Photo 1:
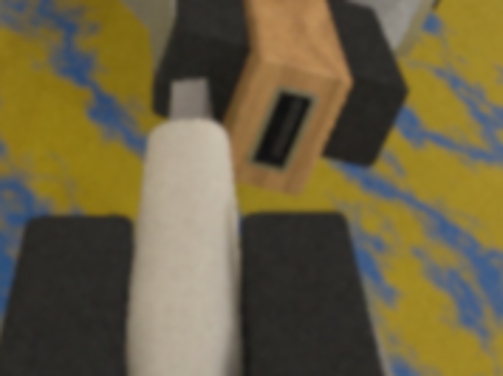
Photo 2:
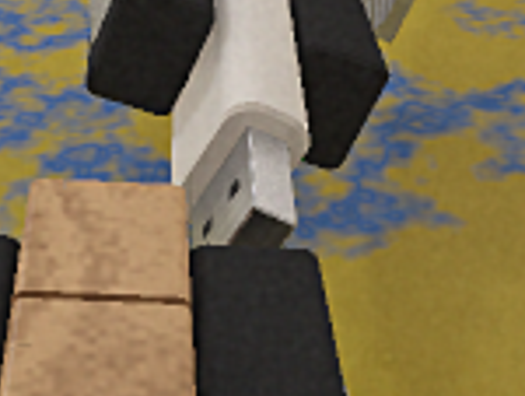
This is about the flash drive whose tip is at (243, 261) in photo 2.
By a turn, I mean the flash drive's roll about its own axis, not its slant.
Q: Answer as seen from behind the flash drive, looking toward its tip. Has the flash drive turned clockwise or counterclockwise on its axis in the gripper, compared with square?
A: counterclockwise
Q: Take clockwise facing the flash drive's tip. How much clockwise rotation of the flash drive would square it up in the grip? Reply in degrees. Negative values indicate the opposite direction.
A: -6
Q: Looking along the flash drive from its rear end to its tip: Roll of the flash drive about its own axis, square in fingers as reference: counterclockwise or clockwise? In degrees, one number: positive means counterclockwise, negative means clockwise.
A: 6
